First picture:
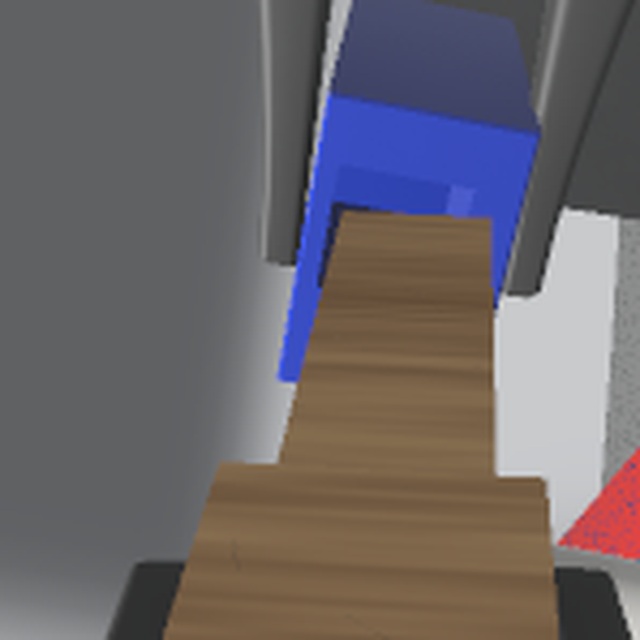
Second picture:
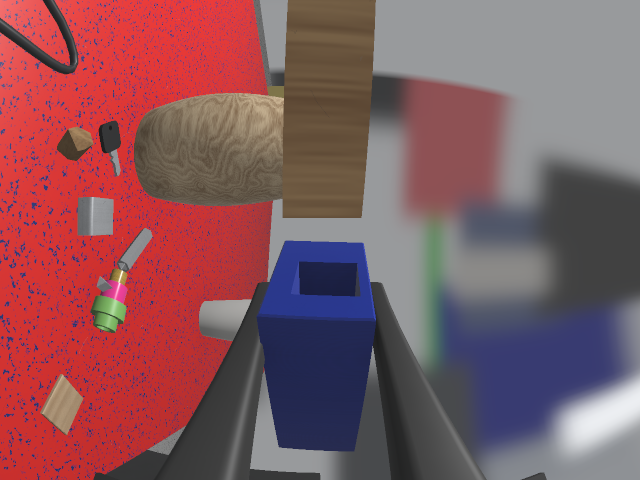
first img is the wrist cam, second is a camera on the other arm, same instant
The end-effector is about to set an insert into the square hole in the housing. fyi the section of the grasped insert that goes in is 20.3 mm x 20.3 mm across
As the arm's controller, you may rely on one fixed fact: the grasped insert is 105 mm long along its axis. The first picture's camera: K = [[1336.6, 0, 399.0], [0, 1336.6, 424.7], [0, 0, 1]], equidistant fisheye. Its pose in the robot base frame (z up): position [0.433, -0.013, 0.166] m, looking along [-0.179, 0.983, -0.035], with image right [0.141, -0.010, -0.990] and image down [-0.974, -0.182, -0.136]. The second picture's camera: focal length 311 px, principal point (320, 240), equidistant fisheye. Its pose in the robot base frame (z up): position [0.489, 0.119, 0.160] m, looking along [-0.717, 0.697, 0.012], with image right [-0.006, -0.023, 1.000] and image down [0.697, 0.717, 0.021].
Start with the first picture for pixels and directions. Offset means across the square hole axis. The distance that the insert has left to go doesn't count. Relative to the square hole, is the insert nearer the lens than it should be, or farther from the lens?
Nearer

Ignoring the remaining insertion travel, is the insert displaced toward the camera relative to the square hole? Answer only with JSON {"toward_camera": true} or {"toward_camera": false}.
{"toward_camera": true}

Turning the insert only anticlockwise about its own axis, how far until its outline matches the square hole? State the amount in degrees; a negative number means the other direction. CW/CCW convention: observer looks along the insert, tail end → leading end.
-10

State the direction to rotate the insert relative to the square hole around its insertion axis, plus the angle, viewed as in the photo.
clockwise, 10°

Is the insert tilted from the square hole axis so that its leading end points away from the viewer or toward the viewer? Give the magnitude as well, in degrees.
away, 1°

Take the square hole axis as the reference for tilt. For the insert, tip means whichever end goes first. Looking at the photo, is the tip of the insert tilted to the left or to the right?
To the right.

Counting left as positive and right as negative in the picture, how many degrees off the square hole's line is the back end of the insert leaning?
2°
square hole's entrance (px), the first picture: (393, 238)
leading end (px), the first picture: (414, 282)
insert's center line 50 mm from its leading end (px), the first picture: (393, 468)
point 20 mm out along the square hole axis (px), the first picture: (390, 291)
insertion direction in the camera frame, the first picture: [0.02, -0.51, 0.86]
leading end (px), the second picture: (318, 205)
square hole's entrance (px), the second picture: (326, 277)
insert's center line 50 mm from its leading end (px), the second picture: (326, 25)
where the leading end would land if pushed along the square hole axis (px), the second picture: (318, 285)
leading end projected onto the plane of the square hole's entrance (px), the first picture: (416, 212)

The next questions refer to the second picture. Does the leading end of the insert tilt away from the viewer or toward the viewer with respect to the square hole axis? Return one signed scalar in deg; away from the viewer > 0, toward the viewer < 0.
1

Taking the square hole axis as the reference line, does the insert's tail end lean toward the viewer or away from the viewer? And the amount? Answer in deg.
toward, 1°

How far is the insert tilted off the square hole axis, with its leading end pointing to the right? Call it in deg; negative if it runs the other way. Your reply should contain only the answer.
-2

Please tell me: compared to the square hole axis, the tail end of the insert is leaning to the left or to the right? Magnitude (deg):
right, 2°
